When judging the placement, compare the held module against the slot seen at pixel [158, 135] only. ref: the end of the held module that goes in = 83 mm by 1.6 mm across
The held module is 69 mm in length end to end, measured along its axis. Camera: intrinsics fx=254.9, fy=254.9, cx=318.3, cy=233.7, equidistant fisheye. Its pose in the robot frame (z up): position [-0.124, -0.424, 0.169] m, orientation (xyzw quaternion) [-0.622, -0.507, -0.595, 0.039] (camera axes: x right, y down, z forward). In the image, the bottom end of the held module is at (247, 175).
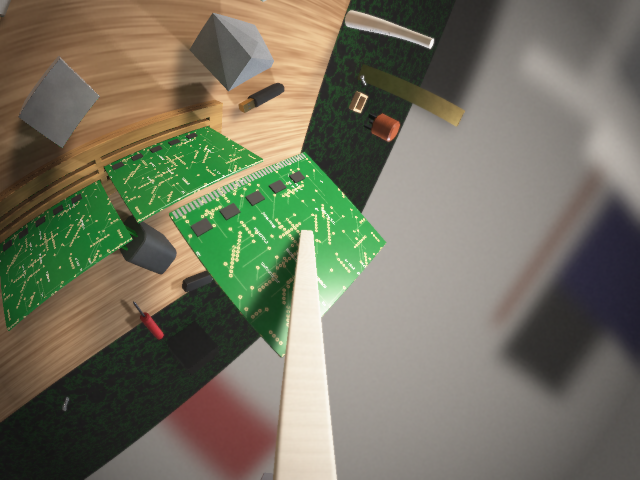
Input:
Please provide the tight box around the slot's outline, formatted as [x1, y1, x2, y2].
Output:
[103, 118, 207, 160]

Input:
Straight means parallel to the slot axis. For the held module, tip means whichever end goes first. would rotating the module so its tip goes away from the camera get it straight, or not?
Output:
yes

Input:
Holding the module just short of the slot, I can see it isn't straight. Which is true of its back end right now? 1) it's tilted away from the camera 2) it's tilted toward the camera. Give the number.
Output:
1

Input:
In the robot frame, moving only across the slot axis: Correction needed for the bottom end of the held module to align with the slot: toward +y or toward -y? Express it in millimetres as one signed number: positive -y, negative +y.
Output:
9

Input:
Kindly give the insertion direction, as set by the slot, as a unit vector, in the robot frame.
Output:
[0.00, 0.00, -1.00]

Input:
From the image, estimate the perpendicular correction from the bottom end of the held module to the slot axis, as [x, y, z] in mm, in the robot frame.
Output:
[6.0, -9.5, 0.0]

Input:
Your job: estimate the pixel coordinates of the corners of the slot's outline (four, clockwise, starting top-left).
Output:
(103, 156), (207, 118), (207, 120), (103, 160)

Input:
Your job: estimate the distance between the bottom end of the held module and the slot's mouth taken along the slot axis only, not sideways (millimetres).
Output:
83

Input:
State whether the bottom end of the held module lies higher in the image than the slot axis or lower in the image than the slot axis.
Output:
higher

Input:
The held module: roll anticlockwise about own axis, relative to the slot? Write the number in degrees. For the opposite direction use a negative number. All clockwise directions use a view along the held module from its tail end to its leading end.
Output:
0

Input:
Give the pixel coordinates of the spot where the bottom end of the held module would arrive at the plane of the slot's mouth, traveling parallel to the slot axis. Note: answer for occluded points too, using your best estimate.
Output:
(170, 123)

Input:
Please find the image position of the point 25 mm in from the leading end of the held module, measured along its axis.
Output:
(280, 215)

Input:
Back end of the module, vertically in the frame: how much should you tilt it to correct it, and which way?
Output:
13°, up

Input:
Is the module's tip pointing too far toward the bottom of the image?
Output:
No

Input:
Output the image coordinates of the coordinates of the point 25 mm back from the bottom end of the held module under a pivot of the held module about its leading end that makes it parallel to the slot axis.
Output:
(286, 202)

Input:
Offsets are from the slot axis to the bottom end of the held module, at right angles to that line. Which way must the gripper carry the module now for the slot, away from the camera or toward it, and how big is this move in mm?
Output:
Toward the camera, 2 mm.

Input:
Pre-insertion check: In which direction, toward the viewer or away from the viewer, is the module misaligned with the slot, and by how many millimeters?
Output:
Away from the viewer, 2 mm
